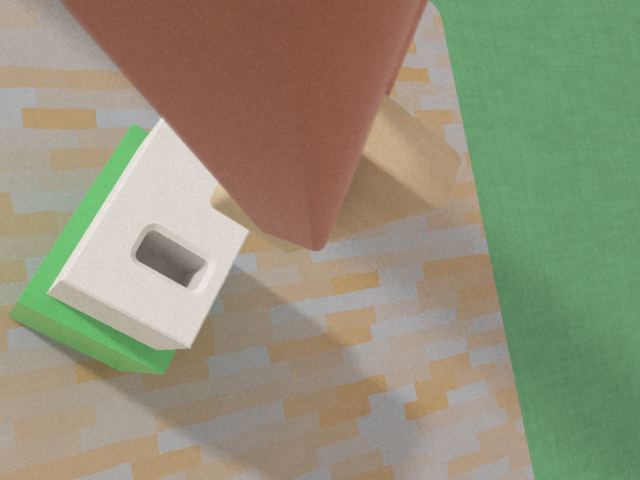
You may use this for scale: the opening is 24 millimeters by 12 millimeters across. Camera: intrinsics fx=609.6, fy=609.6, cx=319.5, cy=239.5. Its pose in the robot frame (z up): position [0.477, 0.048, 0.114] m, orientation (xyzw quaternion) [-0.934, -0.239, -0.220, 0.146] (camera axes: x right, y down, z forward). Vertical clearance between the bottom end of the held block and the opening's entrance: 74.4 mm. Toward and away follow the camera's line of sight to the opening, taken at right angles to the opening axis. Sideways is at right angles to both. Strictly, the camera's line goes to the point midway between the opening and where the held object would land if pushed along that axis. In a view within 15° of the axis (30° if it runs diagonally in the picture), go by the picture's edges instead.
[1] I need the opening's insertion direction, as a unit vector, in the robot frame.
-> [0.00, 0.00, -1.00]
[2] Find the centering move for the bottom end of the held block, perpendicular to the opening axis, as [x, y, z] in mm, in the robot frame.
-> [1.1, -0.4, 0.0]
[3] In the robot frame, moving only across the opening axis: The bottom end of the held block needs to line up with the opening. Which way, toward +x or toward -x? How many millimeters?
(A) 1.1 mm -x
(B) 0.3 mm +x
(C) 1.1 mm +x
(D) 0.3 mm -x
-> C
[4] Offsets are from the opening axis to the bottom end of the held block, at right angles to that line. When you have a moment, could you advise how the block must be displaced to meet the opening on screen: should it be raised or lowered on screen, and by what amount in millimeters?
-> Lowered, 1.1 mm
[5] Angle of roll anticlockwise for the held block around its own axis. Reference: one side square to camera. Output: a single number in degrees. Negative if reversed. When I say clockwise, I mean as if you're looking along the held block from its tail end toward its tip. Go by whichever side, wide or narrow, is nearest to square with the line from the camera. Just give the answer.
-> +35
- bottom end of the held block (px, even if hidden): [259, 210]
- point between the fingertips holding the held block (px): [313, 190]
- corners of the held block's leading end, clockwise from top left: [229, 166], [307, 217], [289, 254], [208, 203]
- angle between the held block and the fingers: 31 degrees
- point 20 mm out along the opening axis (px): [192, 250]
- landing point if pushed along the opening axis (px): [172, 257]
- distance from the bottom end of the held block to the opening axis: 1.1 mm
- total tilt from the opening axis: 1 degree
